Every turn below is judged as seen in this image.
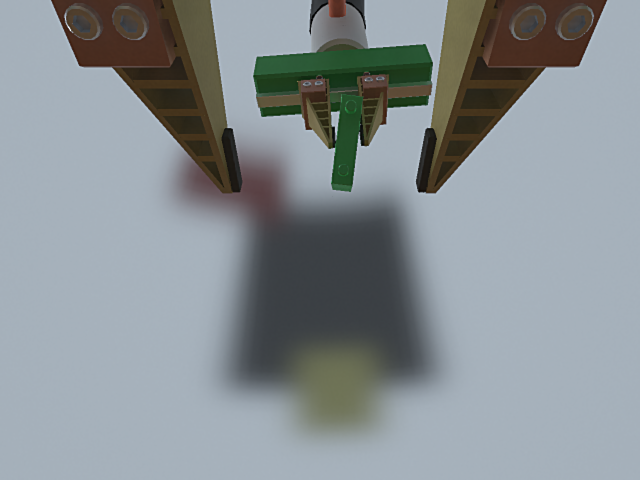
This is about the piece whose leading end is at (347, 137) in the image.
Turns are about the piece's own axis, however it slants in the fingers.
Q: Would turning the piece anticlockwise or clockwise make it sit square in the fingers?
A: Anticlockwise
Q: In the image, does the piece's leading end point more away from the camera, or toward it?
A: Toward
